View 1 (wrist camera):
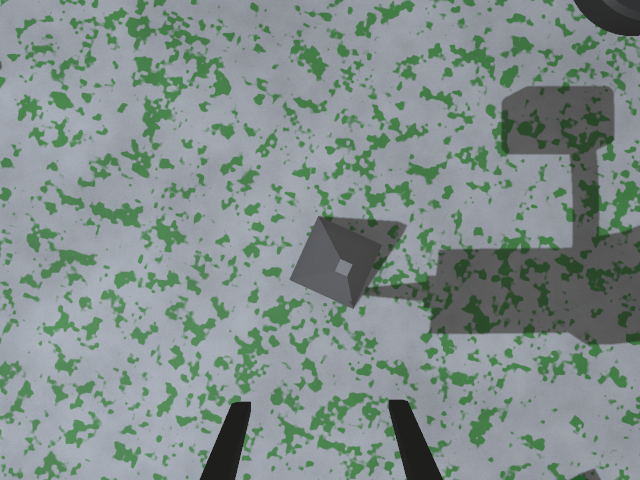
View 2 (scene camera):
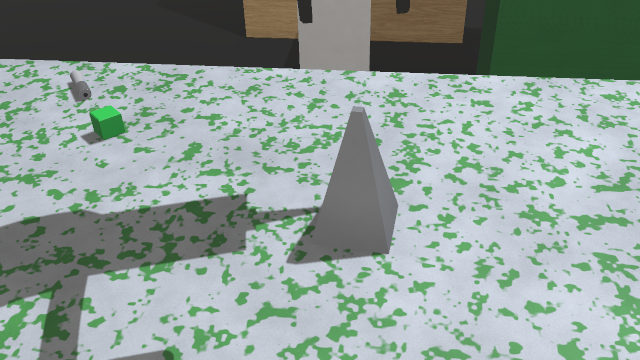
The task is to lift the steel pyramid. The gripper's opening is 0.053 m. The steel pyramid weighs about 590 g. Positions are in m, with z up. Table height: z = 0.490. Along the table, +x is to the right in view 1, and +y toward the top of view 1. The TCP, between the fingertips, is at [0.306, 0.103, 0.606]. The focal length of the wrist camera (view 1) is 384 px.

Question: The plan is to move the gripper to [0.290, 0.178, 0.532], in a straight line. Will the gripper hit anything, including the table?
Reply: Yes
